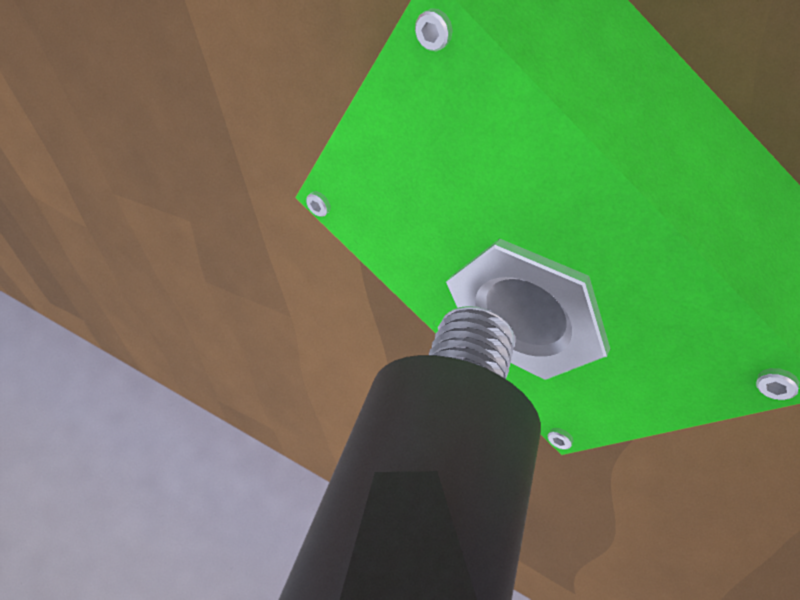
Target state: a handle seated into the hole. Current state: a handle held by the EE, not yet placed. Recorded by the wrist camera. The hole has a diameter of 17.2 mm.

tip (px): [477, 331]
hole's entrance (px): [521, 318]
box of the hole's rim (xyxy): [482, 284, 563, 350]
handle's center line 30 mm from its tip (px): [440, 457]
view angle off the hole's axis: 49°
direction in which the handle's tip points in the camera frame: [0.31, -0.68, 0.67]
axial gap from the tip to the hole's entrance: 4 mm
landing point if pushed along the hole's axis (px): [486, 319]

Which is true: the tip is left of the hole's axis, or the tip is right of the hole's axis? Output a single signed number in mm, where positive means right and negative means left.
-6

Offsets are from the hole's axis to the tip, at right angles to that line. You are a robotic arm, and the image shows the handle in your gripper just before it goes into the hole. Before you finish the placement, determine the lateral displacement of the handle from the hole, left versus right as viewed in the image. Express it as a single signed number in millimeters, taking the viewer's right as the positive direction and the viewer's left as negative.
-6 mm

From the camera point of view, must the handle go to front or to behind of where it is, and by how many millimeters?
To front, 6 mm

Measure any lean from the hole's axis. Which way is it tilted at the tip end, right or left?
left

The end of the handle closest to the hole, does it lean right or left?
It leans left.

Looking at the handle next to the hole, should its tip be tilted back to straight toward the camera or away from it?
Its tip should be tilted back toward the camera.

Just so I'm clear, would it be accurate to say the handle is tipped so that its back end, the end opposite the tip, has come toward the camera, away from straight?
Yes
